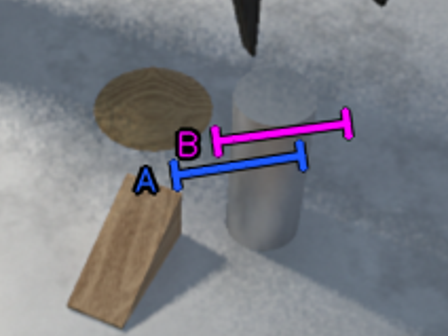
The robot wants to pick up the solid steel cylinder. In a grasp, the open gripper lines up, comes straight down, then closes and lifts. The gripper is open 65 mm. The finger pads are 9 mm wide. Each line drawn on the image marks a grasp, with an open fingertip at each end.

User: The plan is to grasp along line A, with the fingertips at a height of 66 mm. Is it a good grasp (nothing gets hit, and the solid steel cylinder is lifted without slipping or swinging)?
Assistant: No
